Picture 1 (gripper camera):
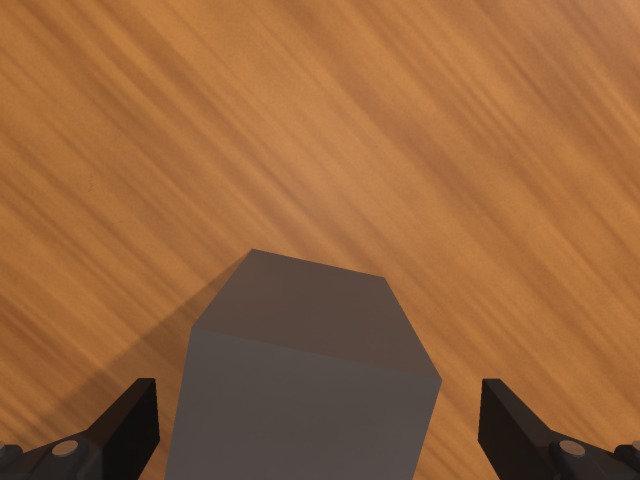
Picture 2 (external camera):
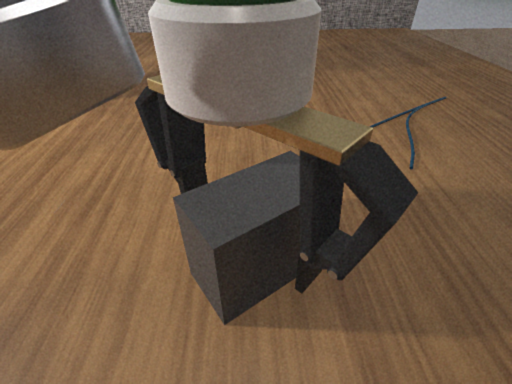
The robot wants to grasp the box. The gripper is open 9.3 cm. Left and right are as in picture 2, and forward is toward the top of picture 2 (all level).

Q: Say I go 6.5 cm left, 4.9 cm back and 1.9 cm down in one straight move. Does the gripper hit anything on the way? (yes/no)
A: no
